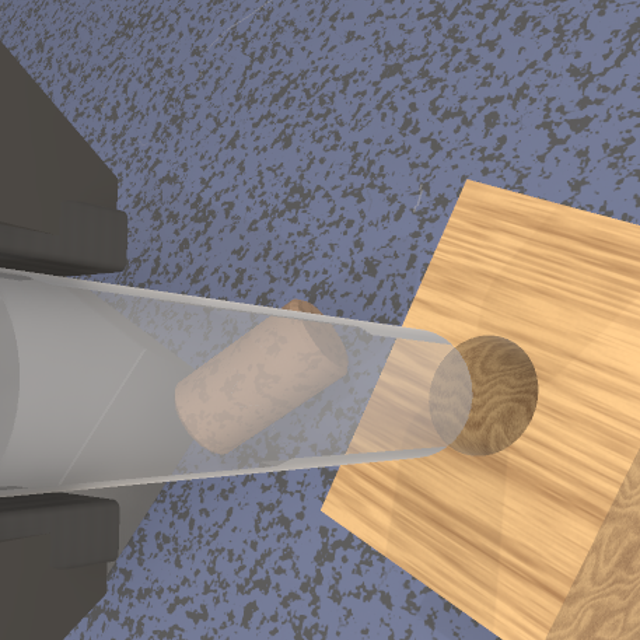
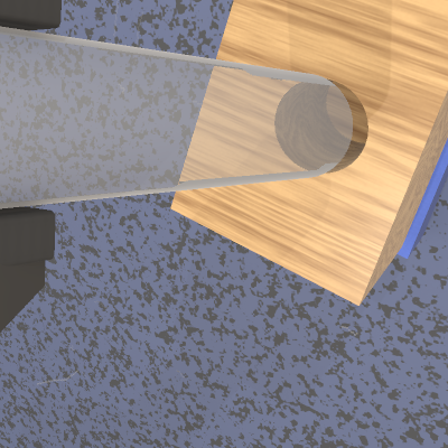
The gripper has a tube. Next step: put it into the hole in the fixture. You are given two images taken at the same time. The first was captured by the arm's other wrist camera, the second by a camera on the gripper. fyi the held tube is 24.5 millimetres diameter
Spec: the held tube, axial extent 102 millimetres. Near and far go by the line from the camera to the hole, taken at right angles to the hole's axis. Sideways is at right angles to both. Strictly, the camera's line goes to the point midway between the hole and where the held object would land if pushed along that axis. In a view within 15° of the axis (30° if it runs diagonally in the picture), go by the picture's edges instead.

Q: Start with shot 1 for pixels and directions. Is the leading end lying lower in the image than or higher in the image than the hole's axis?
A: Lower
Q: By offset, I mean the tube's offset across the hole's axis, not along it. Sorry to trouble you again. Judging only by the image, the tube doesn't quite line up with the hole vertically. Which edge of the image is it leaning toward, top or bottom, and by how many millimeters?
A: Bottom, 3.7 mm
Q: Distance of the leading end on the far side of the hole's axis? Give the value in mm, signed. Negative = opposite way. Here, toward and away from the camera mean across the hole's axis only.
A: +1.8
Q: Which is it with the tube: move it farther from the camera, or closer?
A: Move it closer to the camera, 1.8 mm.
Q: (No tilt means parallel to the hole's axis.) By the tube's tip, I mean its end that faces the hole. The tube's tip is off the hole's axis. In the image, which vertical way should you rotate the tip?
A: Down
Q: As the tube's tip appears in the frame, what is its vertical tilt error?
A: Tip tilted up
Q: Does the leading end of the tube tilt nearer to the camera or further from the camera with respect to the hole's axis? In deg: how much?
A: 10 deg further
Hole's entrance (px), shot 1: (481, 395)
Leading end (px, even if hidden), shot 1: (414, 393)
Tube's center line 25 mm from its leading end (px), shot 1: (344, 391)
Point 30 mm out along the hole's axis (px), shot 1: (394, 366)
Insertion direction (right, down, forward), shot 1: [0.70, 0.19, 0.69]
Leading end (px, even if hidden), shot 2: (305, 125)
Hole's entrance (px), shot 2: (319, 126)
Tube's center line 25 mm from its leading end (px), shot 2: (250, 124)
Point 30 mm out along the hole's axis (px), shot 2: (278, 146)
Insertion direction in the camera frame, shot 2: [0.50, -0.13, 0.85]
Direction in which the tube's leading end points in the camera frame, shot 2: [0.61, 0.03, 0.79]
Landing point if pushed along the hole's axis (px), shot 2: (329, 114)
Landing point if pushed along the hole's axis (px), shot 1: (468, 409)
